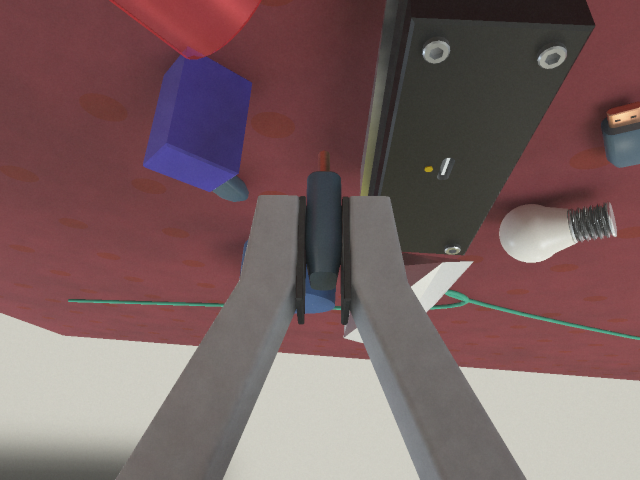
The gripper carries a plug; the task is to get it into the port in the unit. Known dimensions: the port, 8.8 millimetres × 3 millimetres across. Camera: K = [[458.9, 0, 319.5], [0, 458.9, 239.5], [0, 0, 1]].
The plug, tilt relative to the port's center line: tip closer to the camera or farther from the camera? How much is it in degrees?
1° closer
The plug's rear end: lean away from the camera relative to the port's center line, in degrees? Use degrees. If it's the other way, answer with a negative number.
1
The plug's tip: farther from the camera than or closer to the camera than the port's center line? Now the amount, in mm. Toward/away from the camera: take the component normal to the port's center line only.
13.8 mm closer
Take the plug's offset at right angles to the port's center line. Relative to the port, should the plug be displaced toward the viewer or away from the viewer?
Away from the viewer
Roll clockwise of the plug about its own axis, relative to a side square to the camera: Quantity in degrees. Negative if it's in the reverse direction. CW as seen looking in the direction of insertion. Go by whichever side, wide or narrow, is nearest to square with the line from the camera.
0
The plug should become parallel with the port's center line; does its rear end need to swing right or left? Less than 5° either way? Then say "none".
none
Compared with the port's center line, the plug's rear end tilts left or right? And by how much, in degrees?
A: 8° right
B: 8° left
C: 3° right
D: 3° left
C
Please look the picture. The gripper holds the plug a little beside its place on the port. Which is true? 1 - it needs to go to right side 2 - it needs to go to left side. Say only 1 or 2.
1
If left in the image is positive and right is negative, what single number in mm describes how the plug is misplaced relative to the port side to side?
+28.7 mm
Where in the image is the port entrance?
(445, 169)
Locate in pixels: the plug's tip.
(324, 162)
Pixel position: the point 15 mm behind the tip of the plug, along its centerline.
(323, 217)
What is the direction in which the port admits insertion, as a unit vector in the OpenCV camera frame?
[0.07, -0.86, 0.51]
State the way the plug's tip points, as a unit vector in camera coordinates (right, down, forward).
[0.01, -0.86, 0.51]
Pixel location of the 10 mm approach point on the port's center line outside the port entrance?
(448, 201)
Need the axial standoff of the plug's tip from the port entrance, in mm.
8.0
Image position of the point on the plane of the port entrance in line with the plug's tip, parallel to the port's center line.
(326, 135)
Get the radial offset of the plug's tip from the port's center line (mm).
31.8
